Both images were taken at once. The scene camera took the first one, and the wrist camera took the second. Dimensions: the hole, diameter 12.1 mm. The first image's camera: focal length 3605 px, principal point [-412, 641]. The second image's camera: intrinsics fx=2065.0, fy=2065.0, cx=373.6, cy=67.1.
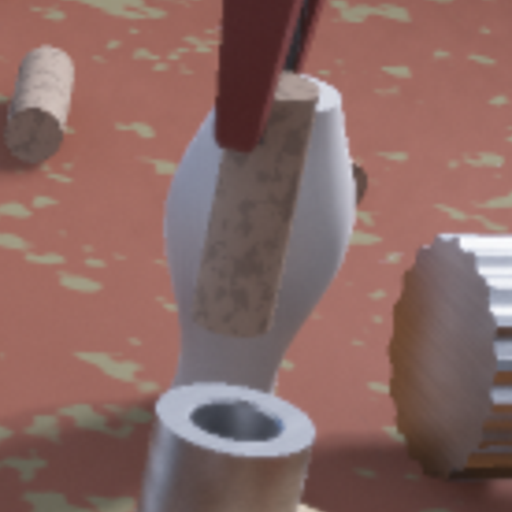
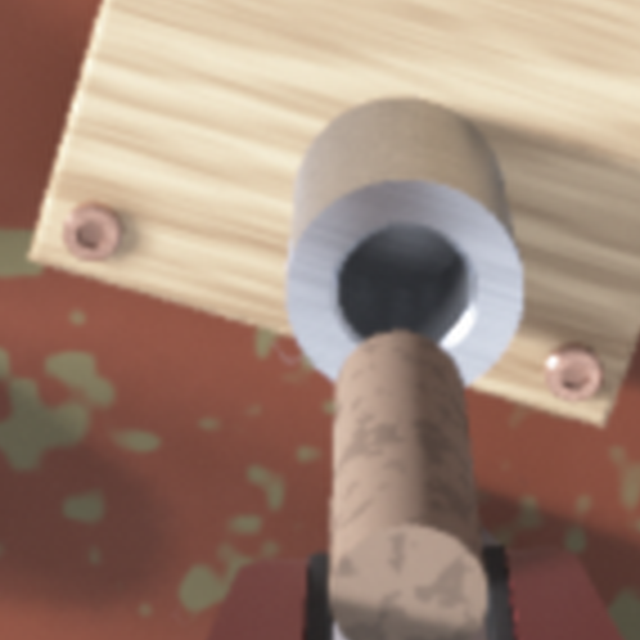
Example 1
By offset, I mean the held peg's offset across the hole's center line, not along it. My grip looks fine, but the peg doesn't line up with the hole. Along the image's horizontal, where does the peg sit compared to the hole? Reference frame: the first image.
To the left of it.
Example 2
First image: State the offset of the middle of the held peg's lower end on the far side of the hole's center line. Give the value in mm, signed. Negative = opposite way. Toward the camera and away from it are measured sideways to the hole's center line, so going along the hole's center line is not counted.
1
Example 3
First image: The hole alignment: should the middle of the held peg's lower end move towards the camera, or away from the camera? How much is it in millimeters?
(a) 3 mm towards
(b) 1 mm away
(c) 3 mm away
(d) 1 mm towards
d
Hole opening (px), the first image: [235, 419]
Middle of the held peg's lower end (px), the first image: [230, 319]
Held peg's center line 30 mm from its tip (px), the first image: [273, 108]
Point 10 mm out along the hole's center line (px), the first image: [249, 352]
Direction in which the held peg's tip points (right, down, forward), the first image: [-0.10, 0.86, 0.50]
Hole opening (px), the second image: [404, 292]
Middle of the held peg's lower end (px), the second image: [399, 391]
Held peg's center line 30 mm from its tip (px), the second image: [407, 572]
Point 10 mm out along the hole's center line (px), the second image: [406, 336]
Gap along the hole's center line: 14 mm
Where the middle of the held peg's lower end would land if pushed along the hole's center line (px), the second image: [397, 328]
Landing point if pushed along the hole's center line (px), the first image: [212, 410]
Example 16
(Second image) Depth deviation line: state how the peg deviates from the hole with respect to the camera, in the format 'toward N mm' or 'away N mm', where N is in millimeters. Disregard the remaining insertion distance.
away 3 mm
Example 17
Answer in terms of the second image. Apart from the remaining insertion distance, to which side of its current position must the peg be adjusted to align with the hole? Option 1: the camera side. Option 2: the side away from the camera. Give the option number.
1
